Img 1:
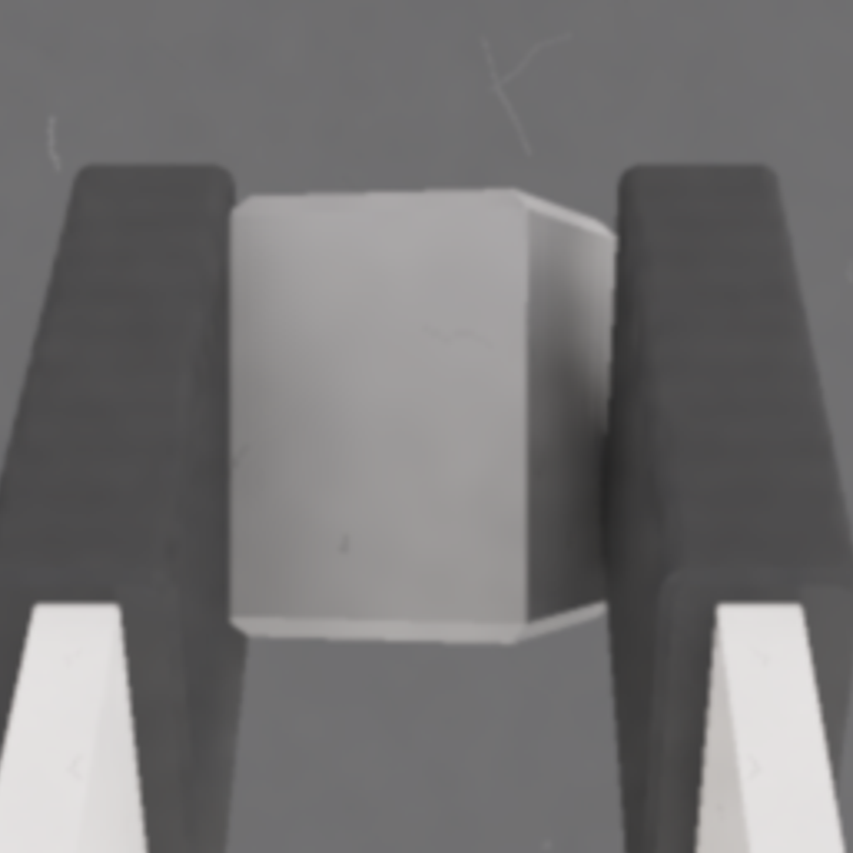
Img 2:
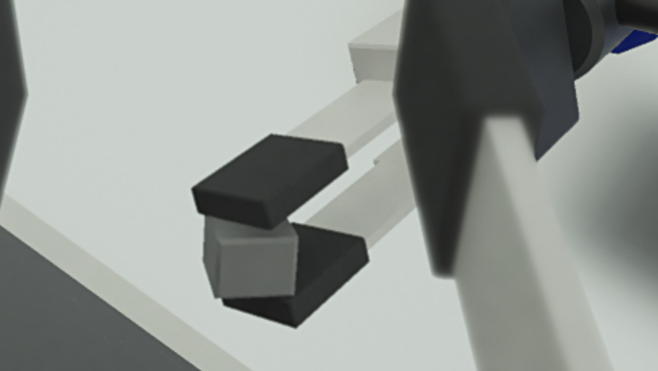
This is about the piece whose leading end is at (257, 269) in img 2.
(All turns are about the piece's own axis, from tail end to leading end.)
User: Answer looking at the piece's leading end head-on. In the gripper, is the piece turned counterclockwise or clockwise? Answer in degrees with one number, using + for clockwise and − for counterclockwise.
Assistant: 17
